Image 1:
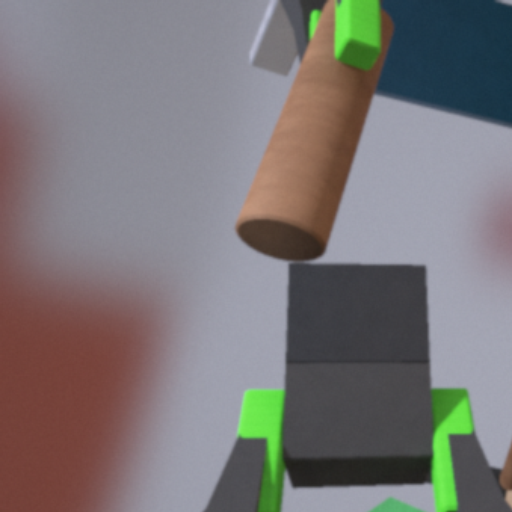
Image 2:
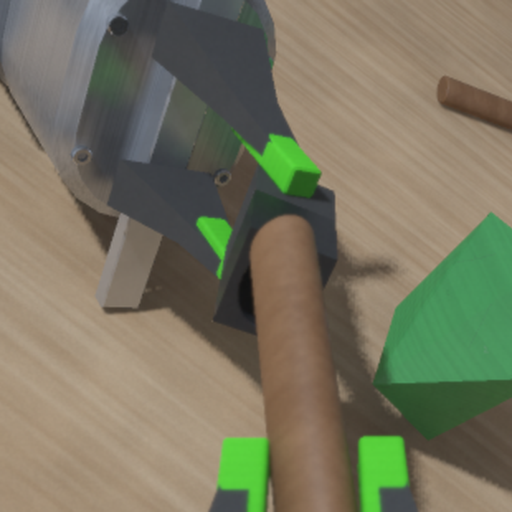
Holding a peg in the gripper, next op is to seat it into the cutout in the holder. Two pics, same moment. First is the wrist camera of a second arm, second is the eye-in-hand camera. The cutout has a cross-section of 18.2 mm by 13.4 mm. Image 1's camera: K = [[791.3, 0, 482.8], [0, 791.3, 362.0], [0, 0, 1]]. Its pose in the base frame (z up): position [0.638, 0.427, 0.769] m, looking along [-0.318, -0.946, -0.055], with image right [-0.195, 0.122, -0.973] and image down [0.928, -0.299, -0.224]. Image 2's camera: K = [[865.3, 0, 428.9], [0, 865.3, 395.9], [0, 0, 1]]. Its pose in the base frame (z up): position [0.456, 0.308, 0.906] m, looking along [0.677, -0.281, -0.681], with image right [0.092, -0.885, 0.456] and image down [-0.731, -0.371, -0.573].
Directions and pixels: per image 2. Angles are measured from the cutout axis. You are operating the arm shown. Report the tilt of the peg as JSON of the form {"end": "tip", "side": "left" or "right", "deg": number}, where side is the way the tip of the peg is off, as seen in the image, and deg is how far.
{"end": "tip", "side": "left", "deg": 7}
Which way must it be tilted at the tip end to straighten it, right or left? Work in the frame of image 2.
right
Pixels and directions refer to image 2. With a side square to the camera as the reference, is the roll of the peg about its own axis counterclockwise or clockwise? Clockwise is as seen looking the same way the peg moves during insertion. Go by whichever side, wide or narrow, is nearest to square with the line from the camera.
clockwise
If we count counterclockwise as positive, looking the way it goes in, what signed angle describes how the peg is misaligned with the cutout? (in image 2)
4°
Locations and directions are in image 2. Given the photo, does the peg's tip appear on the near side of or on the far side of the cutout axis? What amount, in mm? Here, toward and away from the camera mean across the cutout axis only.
near side, 14 mm
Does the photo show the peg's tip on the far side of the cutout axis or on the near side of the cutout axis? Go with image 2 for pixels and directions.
near side
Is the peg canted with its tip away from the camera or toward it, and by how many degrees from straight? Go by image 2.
Tip toward the camera, 15°
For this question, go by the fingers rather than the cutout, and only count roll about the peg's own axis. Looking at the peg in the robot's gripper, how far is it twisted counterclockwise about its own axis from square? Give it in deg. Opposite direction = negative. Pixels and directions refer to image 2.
-19
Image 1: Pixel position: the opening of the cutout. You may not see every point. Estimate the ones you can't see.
(358, 288)
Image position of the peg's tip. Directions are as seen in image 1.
(280, 240)
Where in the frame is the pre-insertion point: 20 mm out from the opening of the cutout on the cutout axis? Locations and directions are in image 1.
(358, 193)
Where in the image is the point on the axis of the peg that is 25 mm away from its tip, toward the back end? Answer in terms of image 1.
(313, 147)
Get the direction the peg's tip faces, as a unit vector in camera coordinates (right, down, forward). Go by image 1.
[-0.11, 0.81, -0.57]
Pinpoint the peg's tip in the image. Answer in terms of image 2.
(282, 246)
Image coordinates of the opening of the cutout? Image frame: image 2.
(274, 291)
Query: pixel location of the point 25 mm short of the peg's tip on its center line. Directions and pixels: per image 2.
(294, 348)
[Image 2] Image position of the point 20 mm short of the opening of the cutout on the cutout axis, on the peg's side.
(270, 346)
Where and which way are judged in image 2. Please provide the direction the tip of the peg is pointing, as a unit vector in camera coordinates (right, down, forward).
[-0.19, -0.78, 0.60]
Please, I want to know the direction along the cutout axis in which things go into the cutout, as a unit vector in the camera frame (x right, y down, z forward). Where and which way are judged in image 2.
[-0.11, -0.60, 0.80]
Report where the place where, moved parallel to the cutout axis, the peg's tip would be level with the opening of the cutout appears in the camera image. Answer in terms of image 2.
(283, 228)
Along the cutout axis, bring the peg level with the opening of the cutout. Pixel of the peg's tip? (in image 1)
(278, 279)
